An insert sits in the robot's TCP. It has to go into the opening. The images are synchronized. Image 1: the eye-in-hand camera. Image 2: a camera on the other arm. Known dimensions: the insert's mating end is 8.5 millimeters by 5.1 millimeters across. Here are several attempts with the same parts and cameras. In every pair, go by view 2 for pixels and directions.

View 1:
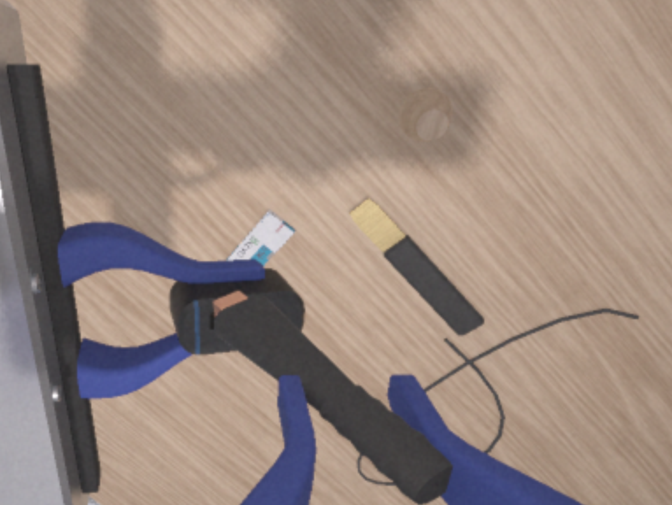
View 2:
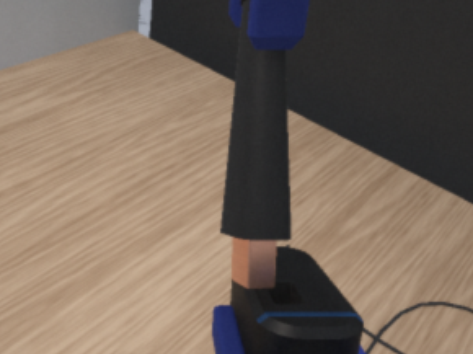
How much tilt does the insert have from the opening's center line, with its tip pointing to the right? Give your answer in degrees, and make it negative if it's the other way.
3
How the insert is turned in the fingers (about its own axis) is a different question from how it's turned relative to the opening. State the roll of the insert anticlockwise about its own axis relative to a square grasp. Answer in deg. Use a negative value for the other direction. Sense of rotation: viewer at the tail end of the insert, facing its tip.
10
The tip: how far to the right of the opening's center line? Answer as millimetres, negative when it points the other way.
-5.6
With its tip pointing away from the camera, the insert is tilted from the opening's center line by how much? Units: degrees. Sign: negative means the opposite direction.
-14
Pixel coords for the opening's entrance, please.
[283, 292]
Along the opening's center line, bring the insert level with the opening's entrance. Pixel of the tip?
[251, 291]

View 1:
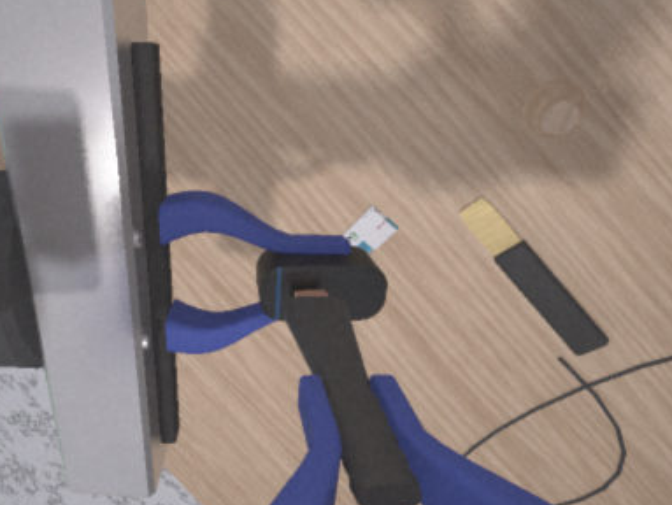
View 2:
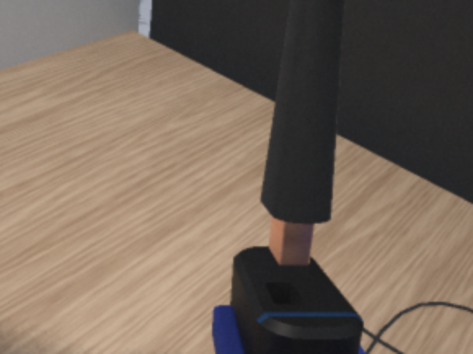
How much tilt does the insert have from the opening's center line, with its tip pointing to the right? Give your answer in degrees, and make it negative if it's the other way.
0
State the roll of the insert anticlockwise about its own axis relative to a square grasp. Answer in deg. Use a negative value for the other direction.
0
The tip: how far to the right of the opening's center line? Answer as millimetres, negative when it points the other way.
0.0
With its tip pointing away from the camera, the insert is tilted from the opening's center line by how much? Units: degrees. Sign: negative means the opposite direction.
0
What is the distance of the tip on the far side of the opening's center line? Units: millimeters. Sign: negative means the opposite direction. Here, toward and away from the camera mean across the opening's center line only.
0.0
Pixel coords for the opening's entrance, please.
[283, 292]
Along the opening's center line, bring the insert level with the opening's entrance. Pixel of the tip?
[283, 292]
